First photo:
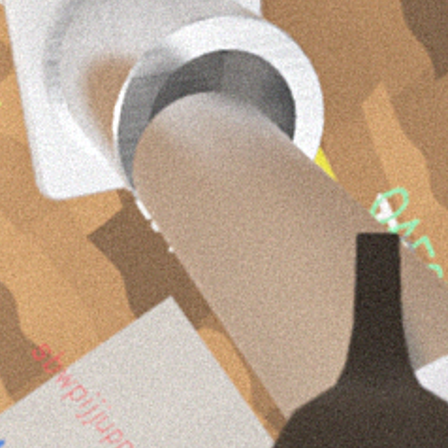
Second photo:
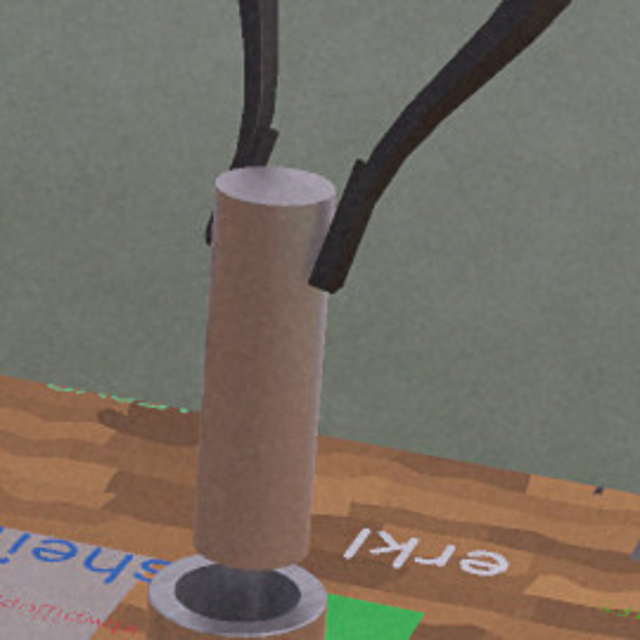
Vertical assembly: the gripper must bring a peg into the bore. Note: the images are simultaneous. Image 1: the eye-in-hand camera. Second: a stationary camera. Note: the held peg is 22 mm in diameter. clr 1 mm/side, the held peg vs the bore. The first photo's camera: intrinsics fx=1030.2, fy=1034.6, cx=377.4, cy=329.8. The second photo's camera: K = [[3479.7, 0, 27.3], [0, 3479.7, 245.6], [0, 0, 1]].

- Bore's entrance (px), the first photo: (224,128)
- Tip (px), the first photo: (207,166)
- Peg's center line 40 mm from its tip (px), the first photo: (316,292)
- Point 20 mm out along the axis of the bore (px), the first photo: (278,175)
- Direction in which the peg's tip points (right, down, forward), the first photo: [-0.44, -0.48, 0.76]
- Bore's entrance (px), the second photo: (237,592)
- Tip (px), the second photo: (250,545)
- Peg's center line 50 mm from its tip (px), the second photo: (267,299)
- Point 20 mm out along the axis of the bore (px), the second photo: (241,496)
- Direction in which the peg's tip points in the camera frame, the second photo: [-0.04, 0.94, 0.34]
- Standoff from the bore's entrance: 7.0 mm
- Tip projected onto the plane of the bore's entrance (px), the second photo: (248,578)
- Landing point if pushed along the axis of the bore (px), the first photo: (191,149)
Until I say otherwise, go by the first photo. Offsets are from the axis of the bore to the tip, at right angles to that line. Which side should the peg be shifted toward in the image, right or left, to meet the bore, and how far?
Right, 5.6 mm
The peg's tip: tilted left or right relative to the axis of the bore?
Right
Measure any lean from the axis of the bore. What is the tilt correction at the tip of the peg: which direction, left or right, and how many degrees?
Left, 3°
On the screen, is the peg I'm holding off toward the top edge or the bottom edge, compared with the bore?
bottom
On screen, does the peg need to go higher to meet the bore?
Yes
